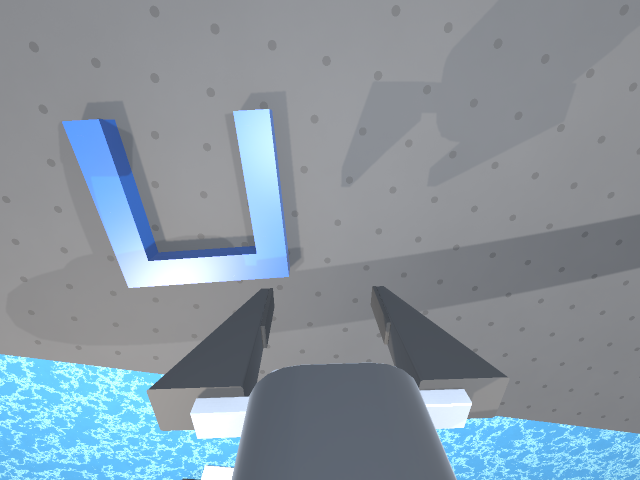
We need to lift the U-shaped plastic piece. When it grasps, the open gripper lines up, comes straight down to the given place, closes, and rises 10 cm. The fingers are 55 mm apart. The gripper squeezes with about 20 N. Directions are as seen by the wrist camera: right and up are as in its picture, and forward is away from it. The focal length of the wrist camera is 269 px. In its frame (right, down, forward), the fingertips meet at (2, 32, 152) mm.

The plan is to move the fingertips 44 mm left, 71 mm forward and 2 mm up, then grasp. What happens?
A finger hits the U-shaped plastic piece on the way in.

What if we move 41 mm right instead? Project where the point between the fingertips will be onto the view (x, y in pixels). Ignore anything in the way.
(396, 296)

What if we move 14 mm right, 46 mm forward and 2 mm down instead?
(341, 286)
